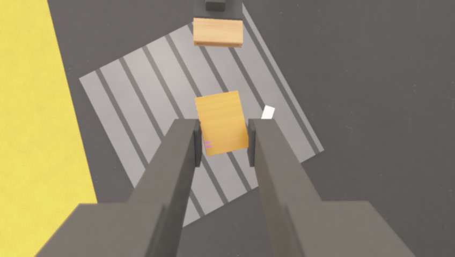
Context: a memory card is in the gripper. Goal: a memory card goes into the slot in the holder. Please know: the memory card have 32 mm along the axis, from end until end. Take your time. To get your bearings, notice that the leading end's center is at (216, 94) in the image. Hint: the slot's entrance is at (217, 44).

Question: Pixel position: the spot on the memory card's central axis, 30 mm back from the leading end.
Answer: (228, 148)
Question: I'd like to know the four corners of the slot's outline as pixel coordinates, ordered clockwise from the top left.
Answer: (196, 42), (239, 44), (238, 46), (196, 44)
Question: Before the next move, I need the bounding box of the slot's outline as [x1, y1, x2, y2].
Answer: [196, 42, 239, 46]
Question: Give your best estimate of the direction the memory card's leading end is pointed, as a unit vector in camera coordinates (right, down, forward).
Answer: [-0.22, -0.97, 0.09]
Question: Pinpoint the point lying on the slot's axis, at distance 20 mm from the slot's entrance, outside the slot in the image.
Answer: (217, 77)
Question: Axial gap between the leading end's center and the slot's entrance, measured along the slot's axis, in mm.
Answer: 31.2 mm
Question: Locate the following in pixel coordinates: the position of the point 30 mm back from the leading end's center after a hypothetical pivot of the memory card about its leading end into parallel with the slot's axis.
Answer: (216, 149)
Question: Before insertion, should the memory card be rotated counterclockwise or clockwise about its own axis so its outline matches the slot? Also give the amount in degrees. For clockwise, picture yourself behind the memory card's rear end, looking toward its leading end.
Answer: Counterclockwise, 3°
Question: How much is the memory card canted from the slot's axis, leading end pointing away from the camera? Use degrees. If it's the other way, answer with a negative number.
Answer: -1
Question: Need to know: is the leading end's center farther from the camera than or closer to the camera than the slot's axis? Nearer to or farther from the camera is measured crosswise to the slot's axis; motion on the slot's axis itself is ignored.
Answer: Closer
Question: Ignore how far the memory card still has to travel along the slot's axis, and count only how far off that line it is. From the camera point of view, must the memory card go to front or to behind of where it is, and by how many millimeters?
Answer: To behind, 4.7 mm
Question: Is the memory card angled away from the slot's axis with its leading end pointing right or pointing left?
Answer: Left
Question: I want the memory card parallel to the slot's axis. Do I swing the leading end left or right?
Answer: Right
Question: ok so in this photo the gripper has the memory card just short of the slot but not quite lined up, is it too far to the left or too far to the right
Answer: too far to the left
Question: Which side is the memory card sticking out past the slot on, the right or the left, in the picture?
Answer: left
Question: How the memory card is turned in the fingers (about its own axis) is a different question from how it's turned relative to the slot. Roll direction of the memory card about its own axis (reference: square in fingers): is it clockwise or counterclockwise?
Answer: Clockwise
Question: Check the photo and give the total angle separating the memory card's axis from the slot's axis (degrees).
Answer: 12°
